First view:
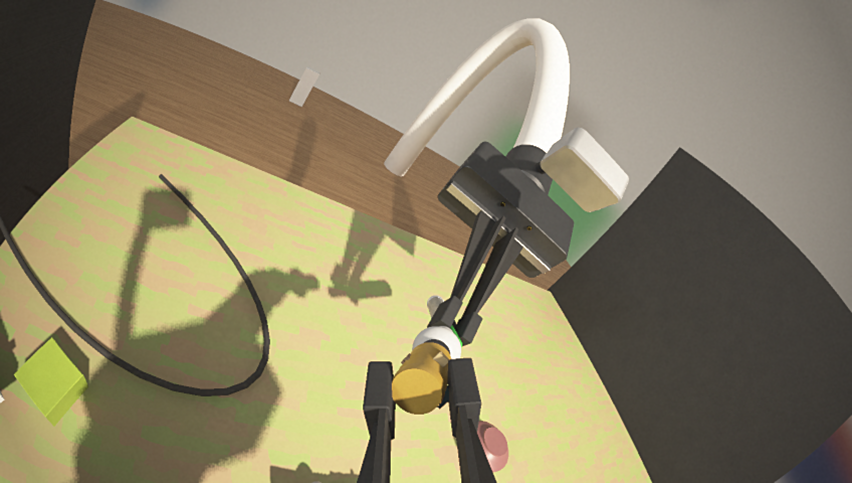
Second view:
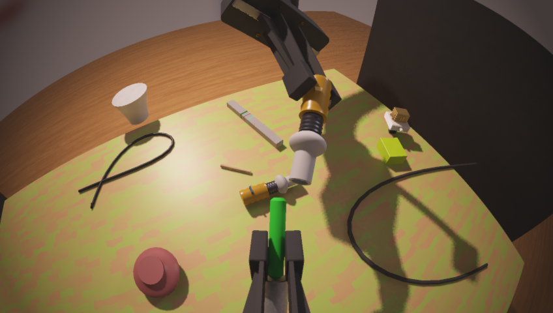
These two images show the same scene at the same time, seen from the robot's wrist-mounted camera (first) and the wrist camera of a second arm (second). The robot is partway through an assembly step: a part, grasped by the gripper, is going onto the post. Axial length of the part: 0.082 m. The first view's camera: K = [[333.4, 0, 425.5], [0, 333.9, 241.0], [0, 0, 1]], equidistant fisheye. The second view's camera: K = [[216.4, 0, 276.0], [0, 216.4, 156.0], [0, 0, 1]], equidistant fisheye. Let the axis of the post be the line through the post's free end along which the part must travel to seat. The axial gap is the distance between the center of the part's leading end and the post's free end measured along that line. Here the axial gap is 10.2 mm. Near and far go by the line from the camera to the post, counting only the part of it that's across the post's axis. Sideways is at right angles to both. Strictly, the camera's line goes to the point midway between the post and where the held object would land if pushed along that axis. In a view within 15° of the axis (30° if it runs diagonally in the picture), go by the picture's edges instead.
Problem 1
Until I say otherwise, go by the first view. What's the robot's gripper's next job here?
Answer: Tilt the part's back end 11° right and 7° away from the camera, pivoting on its leading end. Move the part 5 mm right and 12 mm away from the camera. Then guide it straight on.

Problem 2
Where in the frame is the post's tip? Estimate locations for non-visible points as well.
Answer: [454, 346]

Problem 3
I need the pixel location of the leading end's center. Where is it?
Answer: [442, 337]

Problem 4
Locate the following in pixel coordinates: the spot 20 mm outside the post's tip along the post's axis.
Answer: [459, 357]

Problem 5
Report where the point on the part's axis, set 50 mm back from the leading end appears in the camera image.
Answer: [429, 364]

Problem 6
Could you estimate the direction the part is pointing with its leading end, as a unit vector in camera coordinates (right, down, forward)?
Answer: [0.17, 0.03, 0.99]

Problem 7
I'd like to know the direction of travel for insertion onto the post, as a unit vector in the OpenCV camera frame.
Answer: [-0.06, -0.01, 1.00]

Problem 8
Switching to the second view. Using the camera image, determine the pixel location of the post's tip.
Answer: [278, 197]

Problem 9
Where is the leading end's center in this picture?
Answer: [299, 182]

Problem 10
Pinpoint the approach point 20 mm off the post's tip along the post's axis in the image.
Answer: [279, 166]

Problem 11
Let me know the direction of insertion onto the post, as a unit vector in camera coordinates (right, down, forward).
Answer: [-0.04, 0.97, -0.22]

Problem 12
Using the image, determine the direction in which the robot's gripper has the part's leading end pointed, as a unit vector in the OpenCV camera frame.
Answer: [-0.23, 0.92, -0.33]

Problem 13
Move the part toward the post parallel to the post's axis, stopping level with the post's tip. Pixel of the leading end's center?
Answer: [299, 198]

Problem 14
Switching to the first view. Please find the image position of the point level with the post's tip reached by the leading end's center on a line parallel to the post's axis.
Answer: [440, 332]

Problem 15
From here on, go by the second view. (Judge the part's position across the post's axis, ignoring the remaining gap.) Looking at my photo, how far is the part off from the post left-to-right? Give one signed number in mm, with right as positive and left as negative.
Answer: +13 mm

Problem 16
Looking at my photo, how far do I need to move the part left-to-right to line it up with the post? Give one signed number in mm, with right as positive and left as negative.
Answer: -13 mm
